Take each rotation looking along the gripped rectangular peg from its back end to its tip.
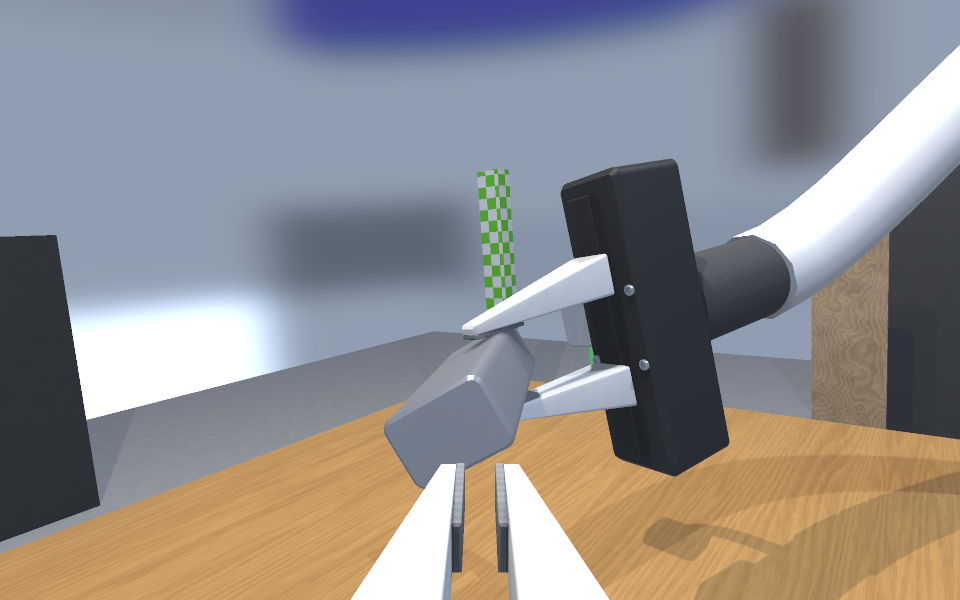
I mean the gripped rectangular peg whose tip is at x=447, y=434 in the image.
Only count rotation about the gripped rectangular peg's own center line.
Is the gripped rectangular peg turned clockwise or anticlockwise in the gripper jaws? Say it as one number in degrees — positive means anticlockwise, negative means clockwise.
-19
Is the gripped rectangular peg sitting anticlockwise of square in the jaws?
no
